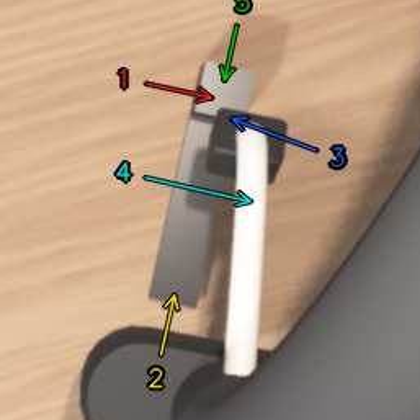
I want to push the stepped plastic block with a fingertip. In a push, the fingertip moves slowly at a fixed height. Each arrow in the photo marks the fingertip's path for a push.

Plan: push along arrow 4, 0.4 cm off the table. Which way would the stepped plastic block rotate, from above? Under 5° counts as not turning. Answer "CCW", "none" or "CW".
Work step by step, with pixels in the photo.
The push goes from [145, 177] to [250, 201].
In the photo, it goes mostly right.
The center of mass is at [206, 153].
The push's line passes below the center of mass.
Pushing right, below the center of mass, turns it counterclockwise.
Answer: CCW
